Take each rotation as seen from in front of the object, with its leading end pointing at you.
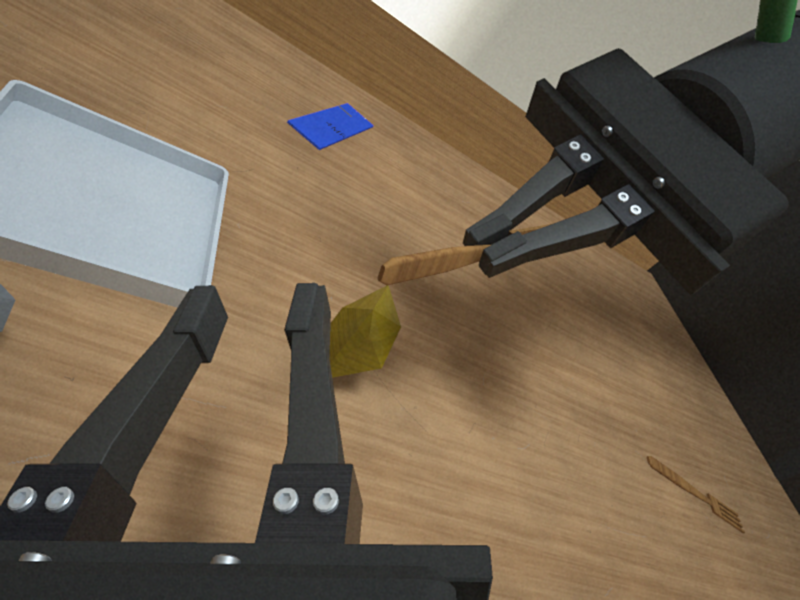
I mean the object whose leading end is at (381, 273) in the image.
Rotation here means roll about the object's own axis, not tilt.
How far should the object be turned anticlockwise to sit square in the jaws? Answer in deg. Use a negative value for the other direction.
-16
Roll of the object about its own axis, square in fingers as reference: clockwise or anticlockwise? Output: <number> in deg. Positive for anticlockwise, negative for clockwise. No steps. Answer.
+16
